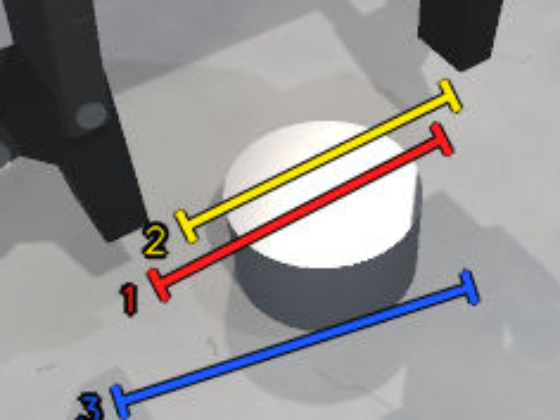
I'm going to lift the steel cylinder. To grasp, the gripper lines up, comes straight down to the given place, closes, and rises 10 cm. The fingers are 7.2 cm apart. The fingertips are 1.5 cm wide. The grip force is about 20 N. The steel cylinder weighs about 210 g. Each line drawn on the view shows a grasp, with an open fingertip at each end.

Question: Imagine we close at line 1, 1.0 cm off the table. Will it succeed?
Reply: Yes.
